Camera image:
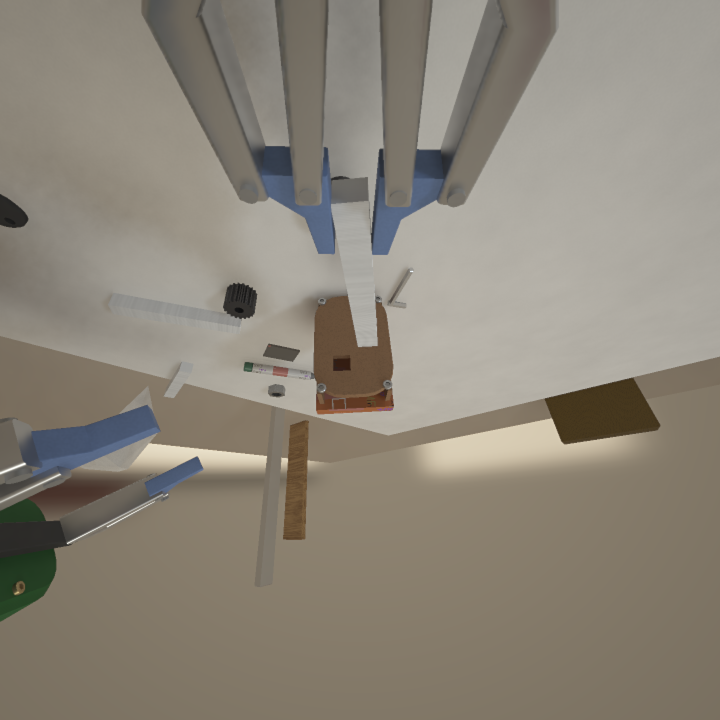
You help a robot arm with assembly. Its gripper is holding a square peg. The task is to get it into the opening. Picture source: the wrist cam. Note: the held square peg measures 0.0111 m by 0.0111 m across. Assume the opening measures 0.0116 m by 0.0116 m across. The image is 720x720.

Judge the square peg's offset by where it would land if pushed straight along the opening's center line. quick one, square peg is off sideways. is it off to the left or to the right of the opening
to the right
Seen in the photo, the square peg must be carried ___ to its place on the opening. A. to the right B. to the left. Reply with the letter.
B
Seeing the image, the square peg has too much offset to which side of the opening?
The right
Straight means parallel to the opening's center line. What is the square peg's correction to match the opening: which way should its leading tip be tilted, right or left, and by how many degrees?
Left, 6 degrees
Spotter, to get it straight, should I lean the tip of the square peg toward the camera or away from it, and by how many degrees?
Toward the camera, 3°
